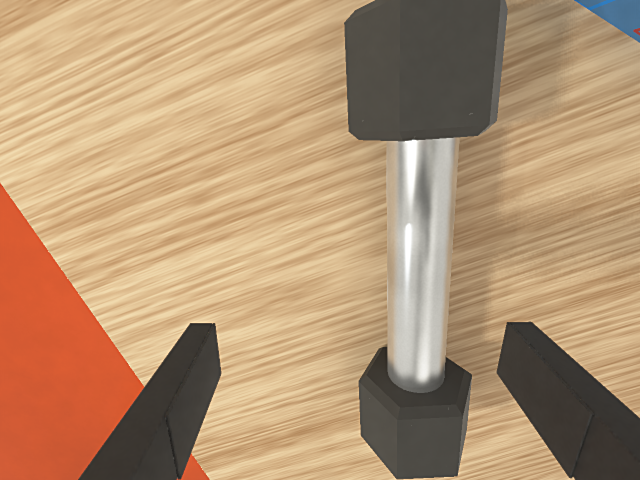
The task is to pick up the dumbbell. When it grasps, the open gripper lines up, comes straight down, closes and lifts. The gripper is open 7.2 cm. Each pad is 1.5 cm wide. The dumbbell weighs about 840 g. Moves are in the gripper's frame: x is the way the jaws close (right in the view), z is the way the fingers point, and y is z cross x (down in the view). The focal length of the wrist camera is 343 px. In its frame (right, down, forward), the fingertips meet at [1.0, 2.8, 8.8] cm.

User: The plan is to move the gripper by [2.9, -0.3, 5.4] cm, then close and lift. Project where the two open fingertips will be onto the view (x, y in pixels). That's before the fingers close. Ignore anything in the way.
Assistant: [326, 257] and [507, 256]

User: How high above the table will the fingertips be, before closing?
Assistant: 1.8 cm

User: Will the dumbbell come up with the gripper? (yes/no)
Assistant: yes
